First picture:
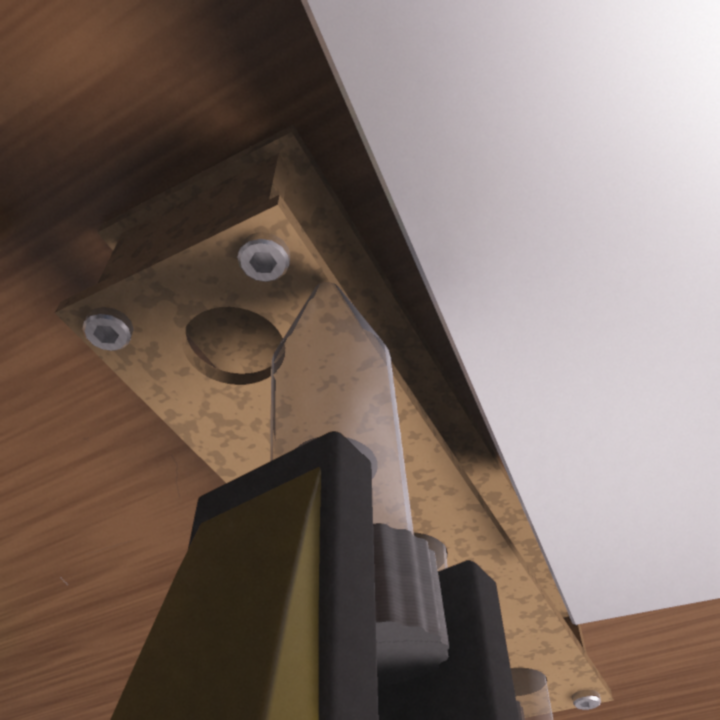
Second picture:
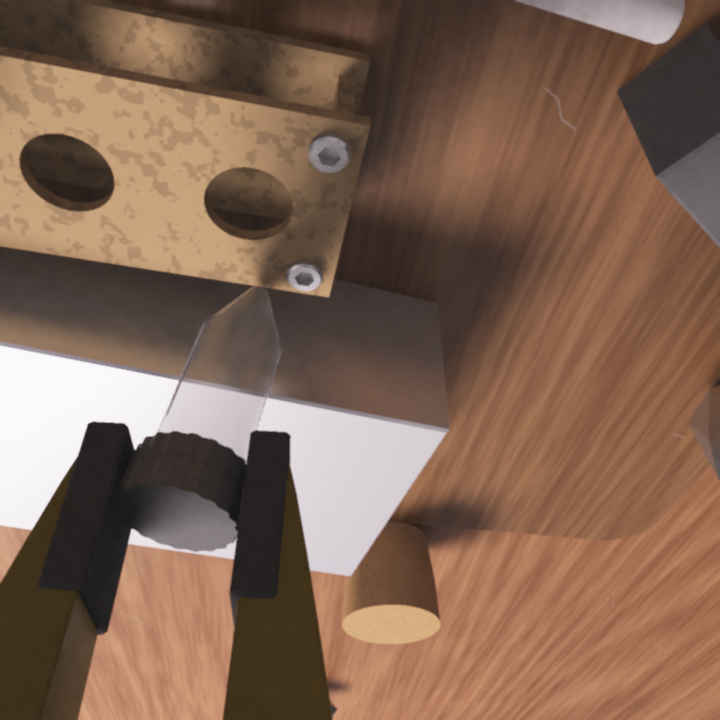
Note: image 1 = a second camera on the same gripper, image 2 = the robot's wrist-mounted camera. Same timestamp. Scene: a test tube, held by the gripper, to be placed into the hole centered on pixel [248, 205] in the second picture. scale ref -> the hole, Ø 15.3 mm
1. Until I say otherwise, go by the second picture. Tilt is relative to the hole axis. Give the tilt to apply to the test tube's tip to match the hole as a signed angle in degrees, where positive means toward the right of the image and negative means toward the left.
-8°

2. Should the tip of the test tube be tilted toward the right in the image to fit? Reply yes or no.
no

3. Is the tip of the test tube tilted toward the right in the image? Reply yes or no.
yes

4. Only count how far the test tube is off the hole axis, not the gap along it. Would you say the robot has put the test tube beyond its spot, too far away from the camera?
Yes

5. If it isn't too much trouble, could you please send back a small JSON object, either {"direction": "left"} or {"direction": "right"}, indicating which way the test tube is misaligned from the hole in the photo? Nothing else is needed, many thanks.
{"direction": "right"}
